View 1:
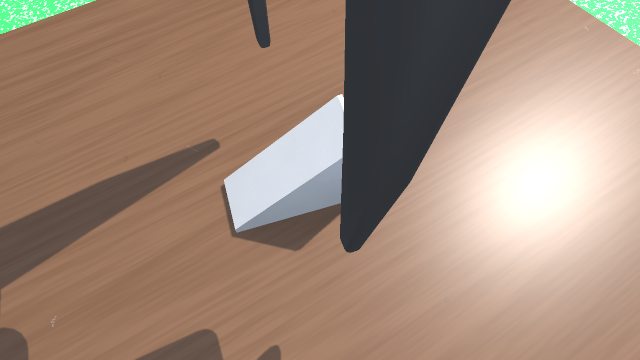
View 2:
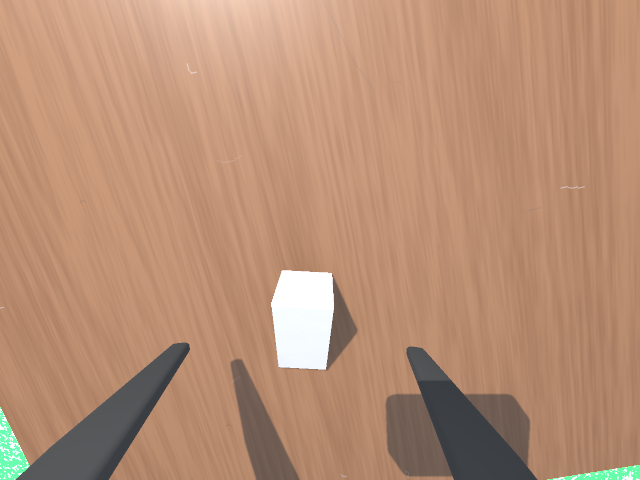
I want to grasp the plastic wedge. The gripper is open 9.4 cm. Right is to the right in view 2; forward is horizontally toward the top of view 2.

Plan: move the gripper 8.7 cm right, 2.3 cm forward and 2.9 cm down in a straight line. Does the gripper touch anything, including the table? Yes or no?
Yes
